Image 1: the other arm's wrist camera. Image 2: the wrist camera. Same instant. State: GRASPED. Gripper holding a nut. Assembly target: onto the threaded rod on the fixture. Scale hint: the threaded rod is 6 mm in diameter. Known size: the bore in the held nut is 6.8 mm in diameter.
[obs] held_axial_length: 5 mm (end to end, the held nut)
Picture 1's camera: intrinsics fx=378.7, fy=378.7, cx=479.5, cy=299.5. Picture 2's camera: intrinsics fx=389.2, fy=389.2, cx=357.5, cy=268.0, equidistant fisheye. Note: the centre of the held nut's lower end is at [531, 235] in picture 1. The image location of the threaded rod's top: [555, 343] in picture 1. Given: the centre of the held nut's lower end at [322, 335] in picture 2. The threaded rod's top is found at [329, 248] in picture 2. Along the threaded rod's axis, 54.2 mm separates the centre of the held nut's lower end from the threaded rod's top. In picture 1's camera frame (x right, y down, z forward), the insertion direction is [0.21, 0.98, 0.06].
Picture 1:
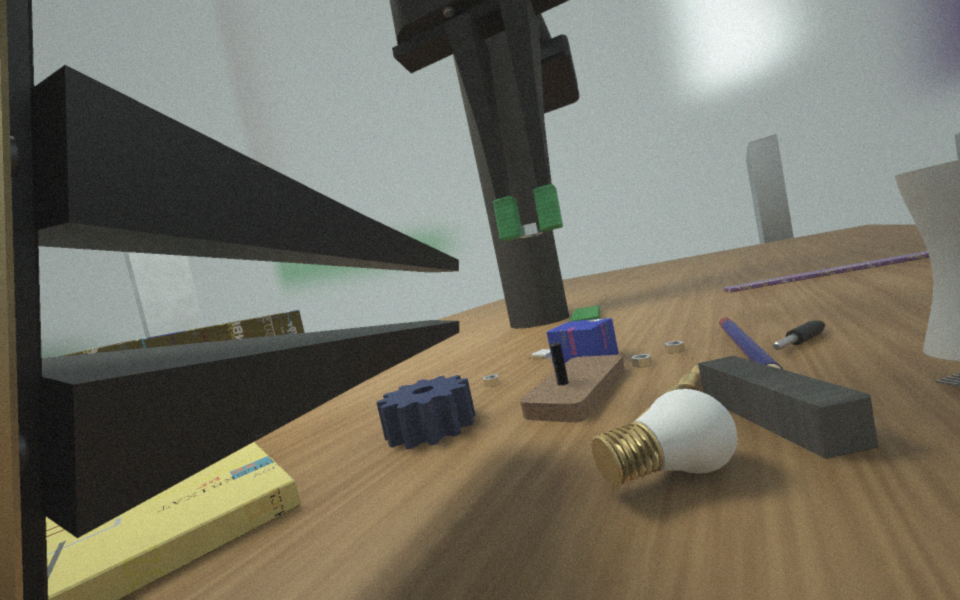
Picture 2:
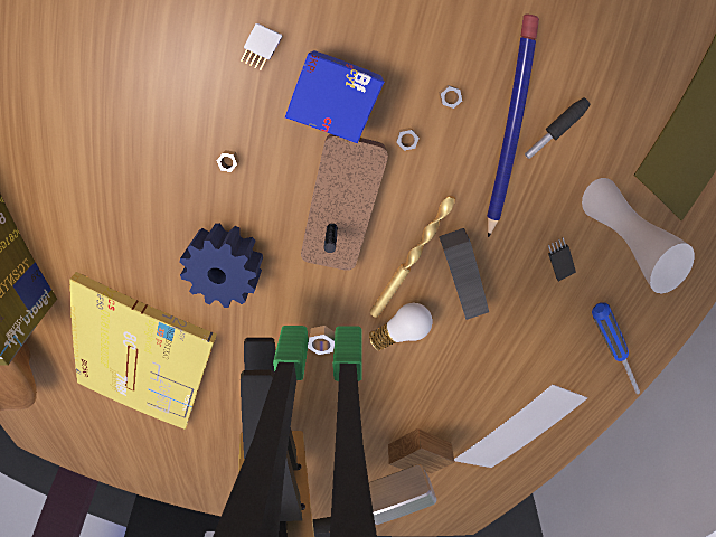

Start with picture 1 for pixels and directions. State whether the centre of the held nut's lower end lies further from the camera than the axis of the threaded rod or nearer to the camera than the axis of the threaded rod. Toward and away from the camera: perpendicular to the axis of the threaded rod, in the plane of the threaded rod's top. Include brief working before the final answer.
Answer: Picture 1: leading end at [531, 235], threaded rod at [555, 343]
Picture 2: leading end at [322, 335], threaded rod at [329, 248]
Let g be the gap along the axis, d the offset away from picture 1's camera, and s the offset to the right in picture 1
s ≈ -0.9 mm
In picture 1 it looks 52.1 mm out along the axis: 0.98 g + 0.2 d = 52.1
In picture 2 it looks 32.7 mm out along the axis: 0.53 g - 0.8 d - 0.29 s = 32.7
Solving: g = 54.1 mm, d = -4.7 mm
Answer: Nearer
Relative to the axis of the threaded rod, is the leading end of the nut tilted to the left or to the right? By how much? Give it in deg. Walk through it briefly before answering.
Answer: Leading end at [531, 235]
10 mm back along its center line: [527, 214]
If it were straight, that would be at [527, 214]
The difference has a component of 0.0 px to the right
At about 2.14 px/mm, that's 0.0 / 2.14 = 0.0 mm
Its back end leans asin(0.0 / 10) = 0° that way
Answer: 0°
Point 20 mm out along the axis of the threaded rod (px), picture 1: [547, 304]
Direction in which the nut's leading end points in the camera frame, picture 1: [0.21, 0.98, 0.06]
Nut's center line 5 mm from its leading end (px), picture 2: [321, 344]
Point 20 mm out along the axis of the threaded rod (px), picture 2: [327, 272]
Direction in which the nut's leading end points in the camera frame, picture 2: [0.00, -0.57, 0.82]
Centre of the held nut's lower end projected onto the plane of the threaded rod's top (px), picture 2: [330, 256]
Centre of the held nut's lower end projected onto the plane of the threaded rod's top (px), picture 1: [553, 346]
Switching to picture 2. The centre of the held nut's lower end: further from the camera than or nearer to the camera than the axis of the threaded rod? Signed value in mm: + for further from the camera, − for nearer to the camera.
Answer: 4.7
